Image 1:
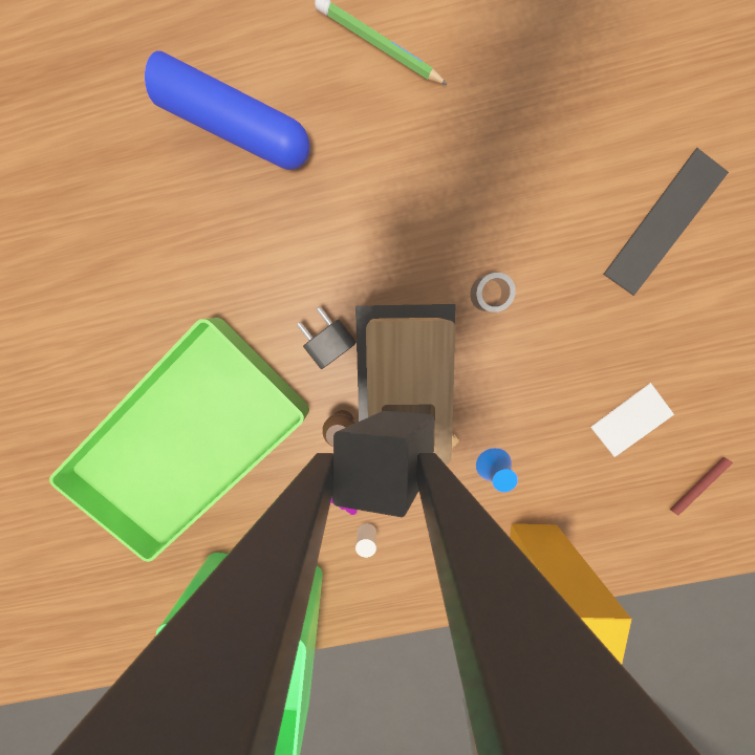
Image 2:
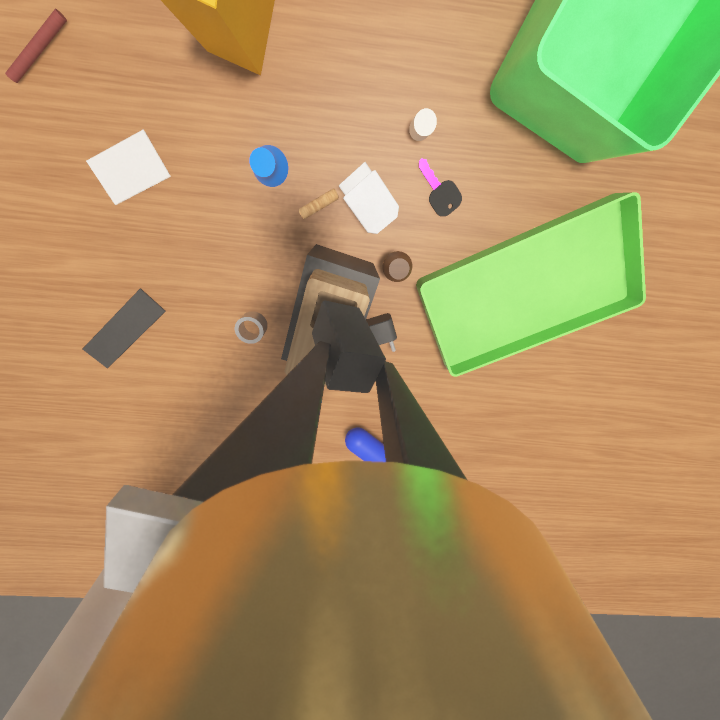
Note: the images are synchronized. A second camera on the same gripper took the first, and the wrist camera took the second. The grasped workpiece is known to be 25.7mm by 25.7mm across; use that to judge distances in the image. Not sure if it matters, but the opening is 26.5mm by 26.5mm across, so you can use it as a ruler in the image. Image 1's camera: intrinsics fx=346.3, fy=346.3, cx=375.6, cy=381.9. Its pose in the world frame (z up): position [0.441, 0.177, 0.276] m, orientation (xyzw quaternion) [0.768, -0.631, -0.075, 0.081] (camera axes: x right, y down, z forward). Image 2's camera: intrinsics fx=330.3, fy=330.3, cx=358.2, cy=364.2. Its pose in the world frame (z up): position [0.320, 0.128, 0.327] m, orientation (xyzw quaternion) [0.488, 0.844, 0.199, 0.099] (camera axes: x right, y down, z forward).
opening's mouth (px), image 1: (408, 430)
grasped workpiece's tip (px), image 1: (405, 439)
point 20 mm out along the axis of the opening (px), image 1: (411, 445)
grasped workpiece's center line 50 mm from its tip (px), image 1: (370, 471)
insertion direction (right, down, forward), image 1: [0.01, -0.22, 0.98]
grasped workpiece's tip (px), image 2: (335, 321)
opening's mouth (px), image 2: (333, 314)
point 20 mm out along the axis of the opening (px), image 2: (332, 324)
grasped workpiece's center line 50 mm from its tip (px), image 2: (355, 371)
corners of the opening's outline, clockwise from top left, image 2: (319, 290), (358, 302), (346, 337), (309, 327)
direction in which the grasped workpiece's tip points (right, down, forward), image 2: [-0.26, -0.63, 0.74]
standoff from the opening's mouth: 12.4 mm
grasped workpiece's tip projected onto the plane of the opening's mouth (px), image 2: (336, 315)
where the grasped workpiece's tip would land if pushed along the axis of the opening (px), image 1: (404, 430)
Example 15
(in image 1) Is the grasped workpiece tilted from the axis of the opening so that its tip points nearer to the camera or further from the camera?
further
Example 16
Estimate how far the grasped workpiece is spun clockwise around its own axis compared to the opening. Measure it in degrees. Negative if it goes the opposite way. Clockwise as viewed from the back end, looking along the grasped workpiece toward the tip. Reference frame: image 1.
1
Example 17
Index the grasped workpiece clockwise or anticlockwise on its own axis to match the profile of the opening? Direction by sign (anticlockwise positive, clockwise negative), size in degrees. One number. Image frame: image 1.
1
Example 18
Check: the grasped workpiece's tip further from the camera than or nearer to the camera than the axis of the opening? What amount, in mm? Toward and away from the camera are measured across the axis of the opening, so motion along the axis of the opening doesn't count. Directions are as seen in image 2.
further, 0.2 mm
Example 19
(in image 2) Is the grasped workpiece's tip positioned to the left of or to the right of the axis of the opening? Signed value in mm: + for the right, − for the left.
2.0
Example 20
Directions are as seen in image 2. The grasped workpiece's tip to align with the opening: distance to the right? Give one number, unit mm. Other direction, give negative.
-2.0
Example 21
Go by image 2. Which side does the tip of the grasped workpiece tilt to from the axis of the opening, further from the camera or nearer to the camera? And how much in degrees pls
nearer, 12°
